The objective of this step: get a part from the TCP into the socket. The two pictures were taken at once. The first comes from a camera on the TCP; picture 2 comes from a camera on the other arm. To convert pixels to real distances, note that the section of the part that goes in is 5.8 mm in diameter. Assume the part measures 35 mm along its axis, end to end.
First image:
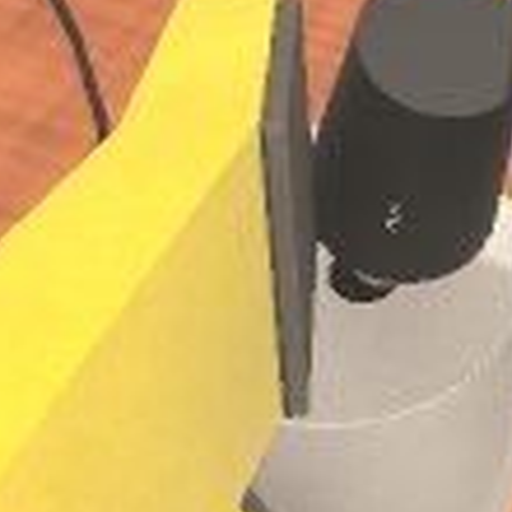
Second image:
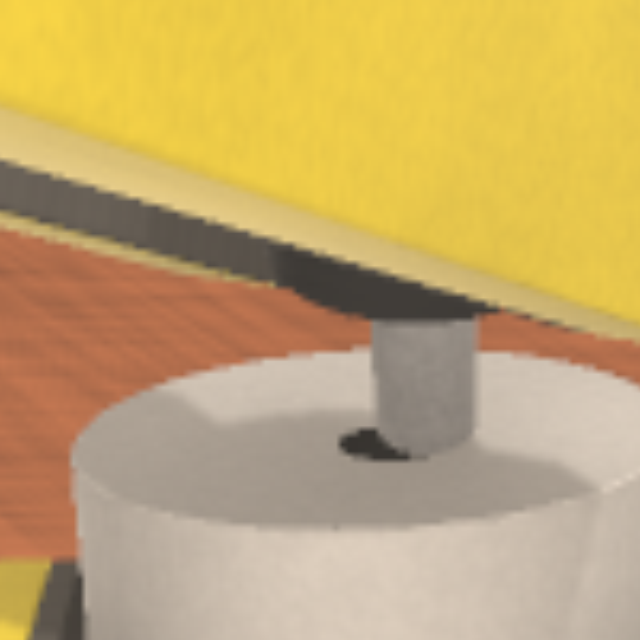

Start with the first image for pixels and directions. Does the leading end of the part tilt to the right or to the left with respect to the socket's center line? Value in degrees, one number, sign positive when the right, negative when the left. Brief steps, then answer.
Leading end at (380, 258)
30 mm back along its center line: (433, 78)
If it were straight, that would be at (362, 13)
The difference has a component of 64.3 px to the right
At about 12.84 px/mm, that's 64.3 / 12.84 = 5.0 mm
Its back end leans asin(5.0 / 30) = 10° that way, so its leading end points to the left
So: -10

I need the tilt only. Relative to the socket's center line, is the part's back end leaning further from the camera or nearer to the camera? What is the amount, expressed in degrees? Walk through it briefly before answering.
Leading end at (380, 258)
30 mm back along its center line: (433, 78)
If it were straight, that would be at (362, 13)
The difference has a component of 59.3 px nearer to the camera
At about 8.87 px/mm, that's 59.3 / 8.87 = 6.7 mm
Its back end leans asin(6.7 / 30) = 13° that way, so its leading end points further from the camera
So: 13 deg nearer

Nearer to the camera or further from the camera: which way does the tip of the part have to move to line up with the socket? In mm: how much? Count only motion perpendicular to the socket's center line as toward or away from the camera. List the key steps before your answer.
The first image: leading end at (380, 258), socket at (364, 273)
The second image: leading end at (425, 426), socket at (395, 442)
Let g be the gap along the axis, d the offset away from the first image's camera, and s the offset to the right in the first image
s ≈ 1.6 mm
In the first image it looks 1.2 mm out along the axis: 0.64 g + 0.77 d - 0.01 s = 1.2
In the second image it looks 0.8 mm out along the axis: 0.95 g + 0.25 d - 0.17 s = 0.8
Solving: g = 0.9 mm, d = 0.8 mm
So: 0.8 mm nearer
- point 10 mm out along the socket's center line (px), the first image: (357, 199)
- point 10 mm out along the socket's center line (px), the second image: (388, 271)
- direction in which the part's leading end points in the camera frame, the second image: [0.02, 0.80, 0.60]
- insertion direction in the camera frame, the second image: [0.04, 0.93, 0.35]
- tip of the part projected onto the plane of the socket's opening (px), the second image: (426, 442)
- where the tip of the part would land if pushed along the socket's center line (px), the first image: (381, 265)
